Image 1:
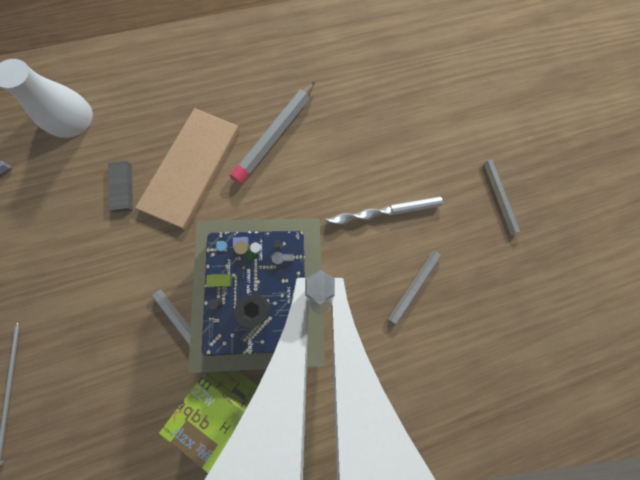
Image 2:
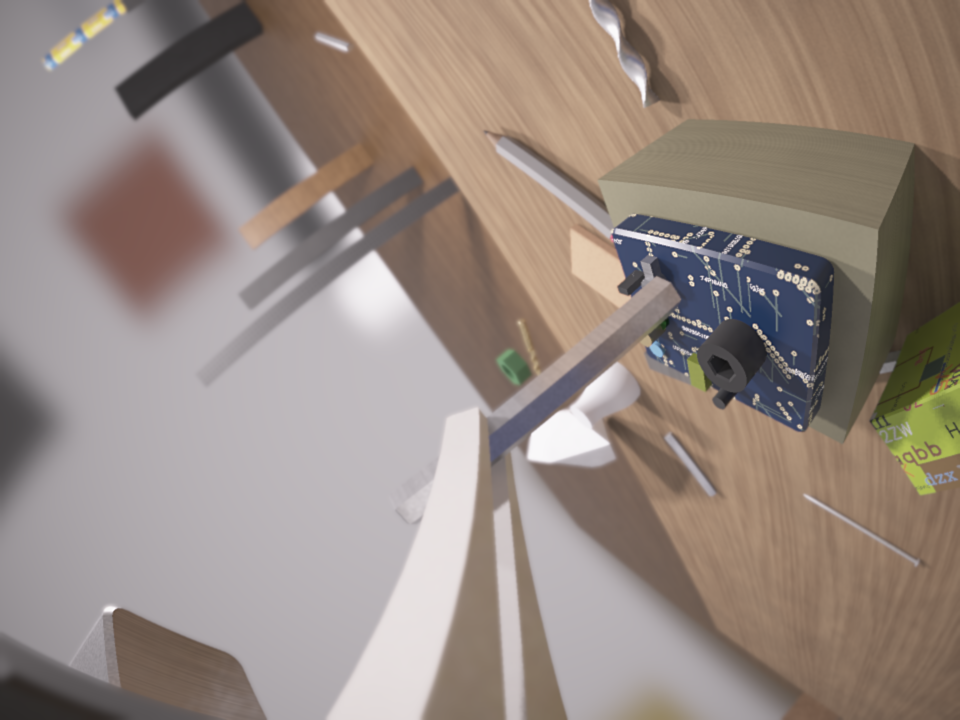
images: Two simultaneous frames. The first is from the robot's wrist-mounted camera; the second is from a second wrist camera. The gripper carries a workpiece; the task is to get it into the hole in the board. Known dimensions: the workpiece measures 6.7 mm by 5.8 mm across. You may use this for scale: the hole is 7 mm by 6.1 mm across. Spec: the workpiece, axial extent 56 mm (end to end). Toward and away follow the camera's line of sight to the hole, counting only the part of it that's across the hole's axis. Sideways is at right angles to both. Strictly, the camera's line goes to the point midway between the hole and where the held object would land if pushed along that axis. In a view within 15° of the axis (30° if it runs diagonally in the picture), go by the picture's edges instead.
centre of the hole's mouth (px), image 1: (250, 310)
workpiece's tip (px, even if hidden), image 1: (319, 306)
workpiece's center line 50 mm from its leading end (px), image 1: (319, 290)
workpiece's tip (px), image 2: (668, 291)
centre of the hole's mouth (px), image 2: (721, 368)
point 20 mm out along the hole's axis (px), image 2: (665, 431)
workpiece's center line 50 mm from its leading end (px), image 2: (433, 486)
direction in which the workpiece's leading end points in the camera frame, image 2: [0.78, -0.62, 0.08]
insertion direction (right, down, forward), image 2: [0.76, -0.63, 0.19]
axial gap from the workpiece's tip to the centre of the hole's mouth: 10.6 mm
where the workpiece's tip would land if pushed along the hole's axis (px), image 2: (701, 258)
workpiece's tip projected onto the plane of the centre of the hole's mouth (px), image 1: (318, 305)
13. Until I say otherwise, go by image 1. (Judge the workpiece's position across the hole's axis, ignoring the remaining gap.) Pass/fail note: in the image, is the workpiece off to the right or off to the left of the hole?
Off to the right
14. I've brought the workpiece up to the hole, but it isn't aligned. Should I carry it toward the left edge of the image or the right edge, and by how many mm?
The left edge, 28.4 mm
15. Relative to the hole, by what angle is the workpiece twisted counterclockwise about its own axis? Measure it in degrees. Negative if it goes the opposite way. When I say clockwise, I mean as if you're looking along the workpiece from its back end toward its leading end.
-2
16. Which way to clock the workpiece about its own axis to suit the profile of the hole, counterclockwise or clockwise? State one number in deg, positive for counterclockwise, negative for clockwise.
+2
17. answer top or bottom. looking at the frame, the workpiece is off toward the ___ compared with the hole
top
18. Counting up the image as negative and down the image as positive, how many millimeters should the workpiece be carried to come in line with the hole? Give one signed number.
+2.0 mm
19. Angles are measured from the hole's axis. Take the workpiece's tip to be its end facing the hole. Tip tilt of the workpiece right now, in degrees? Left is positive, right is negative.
-3°
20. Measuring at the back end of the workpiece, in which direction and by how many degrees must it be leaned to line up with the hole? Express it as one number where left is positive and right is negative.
-3°
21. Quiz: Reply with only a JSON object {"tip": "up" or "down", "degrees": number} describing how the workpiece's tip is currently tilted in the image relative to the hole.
{"tip": "down", "degrees": 6}
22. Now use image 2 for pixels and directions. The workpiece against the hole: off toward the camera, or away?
toward the camera
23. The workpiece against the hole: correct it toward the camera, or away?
away
